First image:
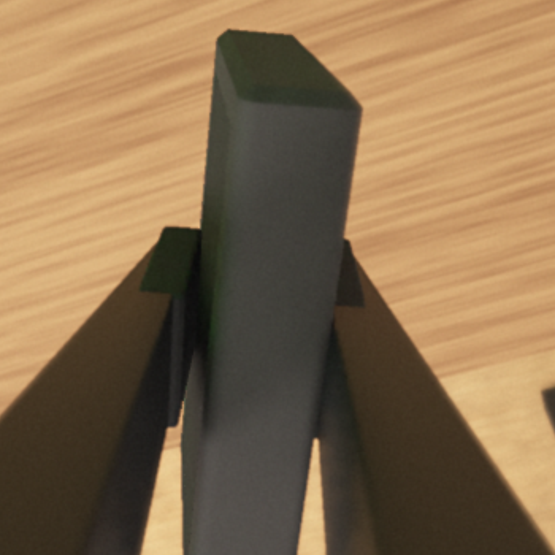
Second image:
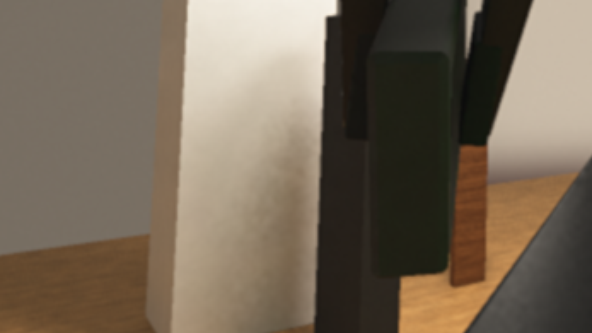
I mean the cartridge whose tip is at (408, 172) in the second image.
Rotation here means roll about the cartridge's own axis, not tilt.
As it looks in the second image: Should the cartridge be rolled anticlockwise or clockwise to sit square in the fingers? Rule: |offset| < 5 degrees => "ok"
Clockwise
